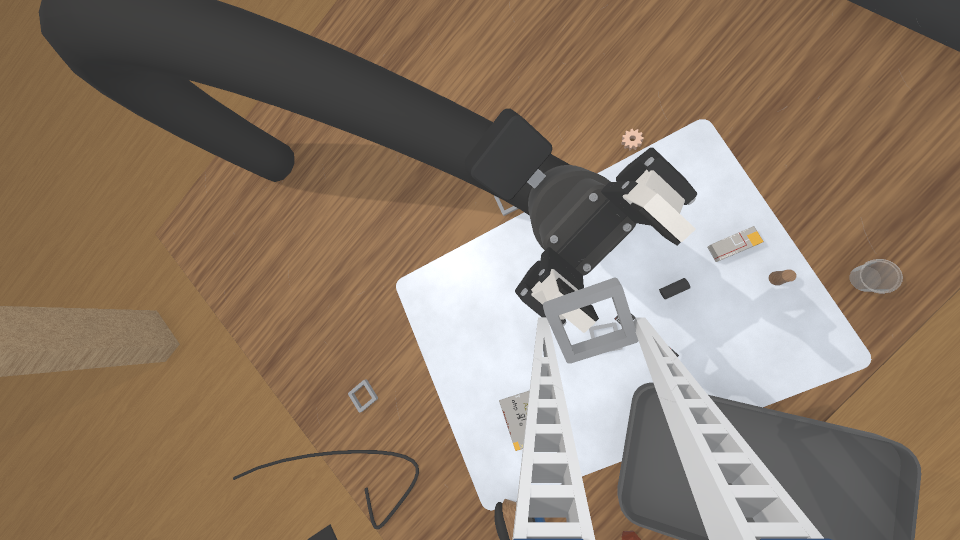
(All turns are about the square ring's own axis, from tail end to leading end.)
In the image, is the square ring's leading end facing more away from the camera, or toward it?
Away
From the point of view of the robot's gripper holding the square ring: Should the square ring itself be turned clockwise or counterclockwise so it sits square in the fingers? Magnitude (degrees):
Clockwise, 24°
